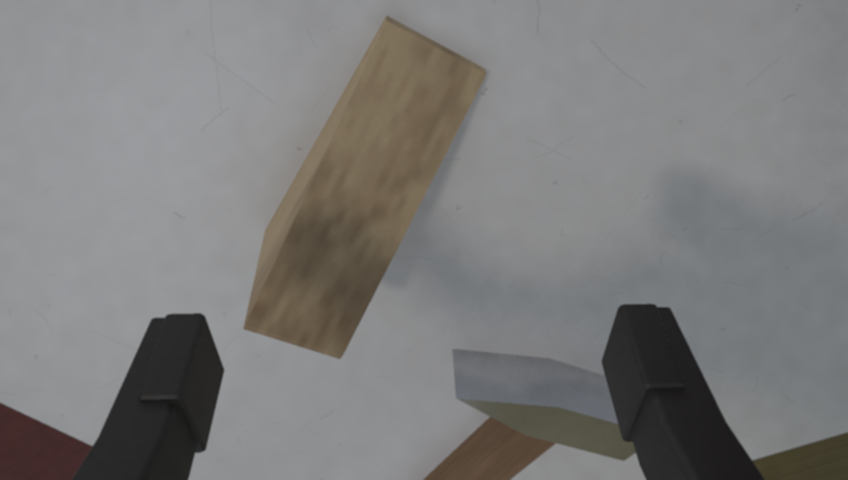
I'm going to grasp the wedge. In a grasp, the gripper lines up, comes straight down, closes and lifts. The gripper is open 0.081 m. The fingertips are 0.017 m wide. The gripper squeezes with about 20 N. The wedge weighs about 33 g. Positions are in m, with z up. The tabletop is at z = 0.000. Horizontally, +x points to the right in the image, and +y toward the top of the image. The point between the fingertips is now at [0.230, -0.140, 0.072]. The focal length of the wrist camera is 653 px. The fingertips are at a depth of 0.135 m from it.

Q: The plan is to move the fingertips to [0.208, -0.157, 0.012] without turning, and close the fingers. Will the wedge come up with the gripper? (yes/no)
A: yes
